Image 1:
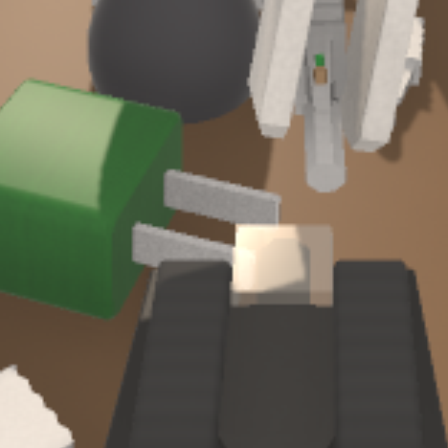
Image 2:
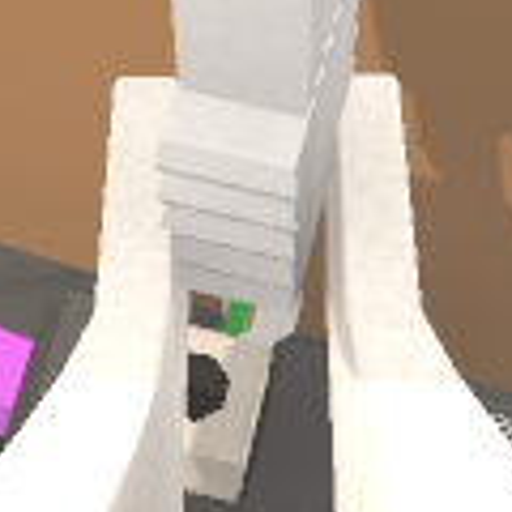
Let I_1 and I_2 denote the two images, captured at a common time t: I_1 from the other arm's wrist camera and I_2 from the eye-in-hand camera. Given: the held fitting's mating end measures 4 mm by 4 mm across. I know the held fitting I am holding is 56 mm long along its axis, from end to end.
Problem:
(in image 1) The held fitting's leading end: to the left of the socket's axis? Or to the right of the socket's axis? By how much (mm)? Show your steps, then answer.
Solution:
Tip at [326, 177], socket at [285, 257]
Gap along the axis ≈ 12.1 mm
Pushed straight in, it lands at [326, 264]
Its miss has a component of 41.7 px to the right
Scale that way ≈ 10.98 px/mm
Offset = 41.7 / 10.98 = 3.8 mm
=> 3.8 mm right
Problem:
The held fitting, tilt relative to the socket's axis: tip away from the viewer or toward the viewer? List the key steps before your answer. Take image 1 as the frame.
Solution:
Tip at [326, 177]
30 mm back along its center line: [315, 7]
If it were straight, that would be at [324, 16]
The difference has a component of 9.1 px toward the viewer
At about 6.97 px/mm, that's 9.1 / 6.97 = 1.3 mm
Its back end leans asin(1.3 / 30) = 2° that way, so its tip points away from the viewer
=> away
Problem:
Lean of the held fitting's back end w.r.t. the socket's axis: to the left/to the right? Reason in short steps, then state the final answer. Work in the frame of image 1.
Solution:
Tip at [326, 177]
30 mm back along its center line: [315, 7]
If it were straight, that would be at [324, 16]
The difference has a component of 9.5 px to the left
At about 8.2 px/mm, that's 9.5 / 8.2 = 1.2 mm
Its back end leans asin(1.2 / 30) = 2° that way, so its tip points to the right
=> left
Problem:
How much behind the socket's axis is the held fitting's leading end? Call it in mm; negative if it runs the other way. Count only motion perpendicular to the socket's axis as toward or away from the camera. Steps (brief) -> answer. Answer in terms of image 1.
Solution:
Image 1: tip at [326, 177], socket at [285, 257]
Image 2: tip at [262, 312], socket at [190, 385]
Let g be the gap along the axis, d the offset away from image 1's camera, and s the offset to the right in image 1
s ≈ 3.8 mm
In image 1 it looks 7.8 mm out along the axis: 0.69 g - 0.73 d + 0.02 s = 7.8
In image 2 it looks 4.4 mm out along the axis: 0.36 g + 0.92 d - 0.17 s = 4.4
Solving: g = 12.0 mm, d = 0.8 mm
=> 0.8
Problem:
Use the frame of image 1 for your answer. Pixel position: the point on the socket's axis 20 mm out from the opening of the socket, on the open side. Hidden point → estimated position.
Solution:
[289, 122]
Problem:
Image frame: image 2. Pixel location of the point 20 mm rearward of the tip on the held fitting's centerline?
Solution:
[262, 163]
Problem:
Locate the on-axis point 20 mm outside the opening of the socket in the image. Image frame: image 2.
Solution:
[196, 253]
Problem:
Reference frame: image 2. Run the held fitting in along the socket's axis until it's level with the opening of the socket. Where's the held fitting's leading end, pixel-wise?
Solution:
[253, 387]
